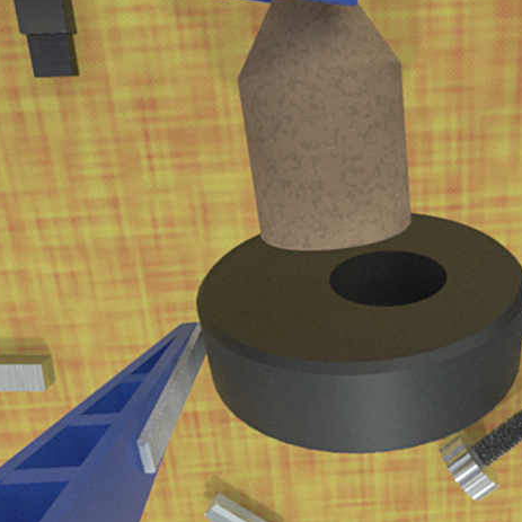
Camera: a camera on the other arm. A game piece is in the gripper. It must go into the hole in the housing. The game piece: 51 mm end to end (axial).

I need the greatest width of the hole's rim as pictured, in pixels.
118 px
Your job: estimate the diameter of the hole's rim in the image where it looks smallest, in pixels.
56 px
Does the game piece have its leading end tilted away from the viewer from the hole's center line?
No
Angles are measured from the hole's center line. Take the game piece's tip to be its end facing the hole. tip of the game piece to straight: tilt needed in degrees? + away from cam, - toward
+8.9°
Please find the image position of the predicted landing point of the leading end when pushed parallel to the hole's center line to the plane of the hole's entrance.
(345, 334)
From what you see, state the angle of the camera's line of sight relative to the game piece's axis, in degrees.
76.1°
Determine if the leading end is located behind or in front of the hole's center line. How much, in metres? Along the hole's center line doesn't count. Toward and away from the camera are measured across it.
In front, 0.0195 m
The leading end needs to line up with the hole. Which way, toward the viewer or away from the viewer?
Away
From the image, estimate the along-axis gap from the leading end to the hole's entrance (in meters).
0.0189 m
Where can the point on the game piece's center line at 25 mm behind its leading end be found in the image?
(317, 51)
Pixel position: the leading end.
(336, 229)
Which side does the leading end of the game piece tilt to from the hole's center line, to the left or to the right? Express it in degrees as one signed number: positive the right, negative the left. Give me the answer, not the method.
+1.9
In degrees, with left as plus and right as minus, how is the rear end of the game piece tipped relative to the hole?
+1.9°
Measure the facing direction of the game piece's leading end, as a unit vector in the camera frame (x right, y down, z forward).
[0.10, 0.95, 0.30]
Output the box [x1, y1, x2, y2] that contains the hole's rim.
[329, 250, 447, 306]
